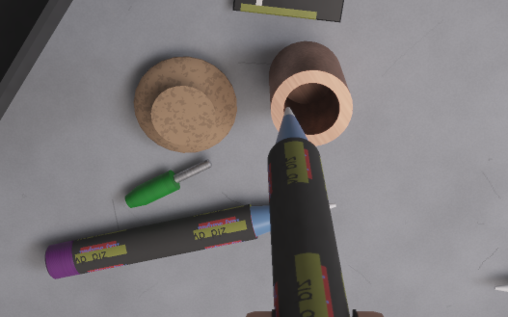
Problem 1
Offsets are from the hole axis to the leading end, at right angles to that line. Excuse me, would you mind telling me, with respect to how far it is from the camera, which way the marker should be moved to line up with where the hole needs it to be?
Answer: Farther from the camera
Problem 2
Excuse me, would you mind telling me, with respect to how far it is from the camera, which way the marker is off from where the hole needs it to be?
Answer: Too near the camera
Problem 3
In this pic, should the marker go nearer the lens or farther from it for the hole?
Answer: Farther
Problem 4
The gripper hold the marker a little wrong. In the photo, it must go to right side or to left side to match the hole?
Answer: Right side
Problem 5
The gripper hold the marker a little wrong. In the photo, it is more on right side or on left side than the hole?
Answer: Left side
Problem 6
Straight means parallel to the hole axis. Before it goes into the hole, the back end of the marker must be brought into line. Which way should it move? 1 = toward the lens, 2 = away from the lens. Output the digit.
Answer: 1
